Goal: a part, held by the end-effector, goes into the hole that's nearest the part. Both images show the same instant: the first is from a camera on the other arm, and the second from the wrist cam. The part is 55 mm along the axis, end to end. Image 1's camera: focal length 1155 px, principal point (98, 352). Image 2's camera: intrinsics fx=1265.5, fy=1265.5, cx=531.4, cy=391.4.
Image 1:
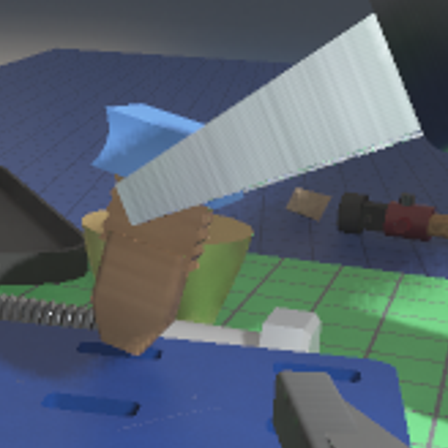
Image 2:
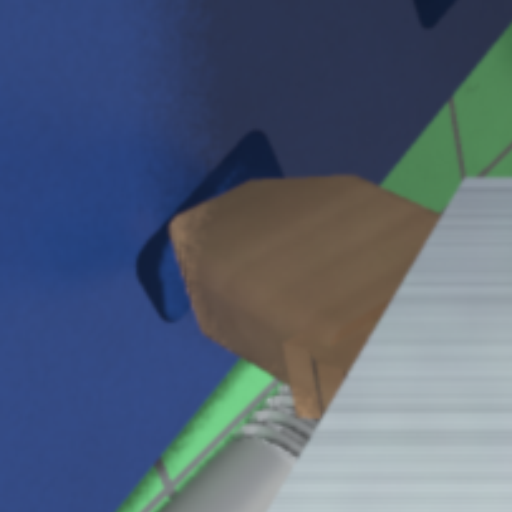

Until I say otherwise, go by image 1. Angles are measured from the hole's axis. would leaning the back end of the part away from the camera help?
yes

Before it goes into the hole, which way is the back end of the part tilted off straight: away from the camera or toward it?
The back end is tilted 2° toward the camera.

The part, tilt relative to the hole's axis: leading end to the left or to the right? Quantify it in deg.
left, 11°

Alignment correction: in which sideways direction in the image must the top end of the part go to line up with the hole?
Left

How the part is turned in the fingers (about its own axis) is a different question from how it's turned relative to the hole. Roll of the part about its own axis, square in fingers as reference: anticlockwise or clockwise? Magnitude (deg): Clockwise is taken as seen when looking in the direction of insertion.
anticlockwise, 1°
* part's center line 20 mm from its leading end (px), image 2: (363, 296)
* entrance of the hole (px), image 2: (215, 224)
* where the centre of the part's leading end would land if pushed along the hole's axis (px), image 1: (121, 353)
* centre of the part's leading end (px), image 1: (122, 345)
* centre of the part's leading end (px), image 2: (219, 220)
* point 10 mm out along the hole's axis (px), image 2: (297, 246)
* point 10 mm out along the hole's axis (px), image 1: (122, 311)
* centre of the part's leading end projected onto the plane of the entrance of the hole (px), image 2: (203, 216)
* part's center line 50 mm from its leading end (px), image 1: (178, 146)
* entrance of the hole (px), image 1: (119, 350)
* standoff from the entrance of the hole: 2 mm

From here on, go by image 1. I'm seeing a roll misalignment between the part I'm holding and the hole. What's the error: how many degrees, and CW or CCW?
14° CW

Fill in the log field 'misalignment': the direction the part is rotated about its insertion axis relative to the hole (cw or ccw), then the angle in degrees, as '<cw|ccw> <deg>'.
cw 14

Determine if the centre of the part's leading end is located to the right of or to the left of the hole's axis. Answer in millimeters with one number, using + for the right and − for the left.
0
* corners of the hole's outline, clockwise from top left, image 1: (81, 340), (164, 349), (159, 361), (74, 352)

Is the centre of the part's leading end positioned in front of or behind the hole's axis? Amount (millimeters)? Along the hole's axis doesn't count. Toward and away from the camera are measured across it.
in front, 2 mm
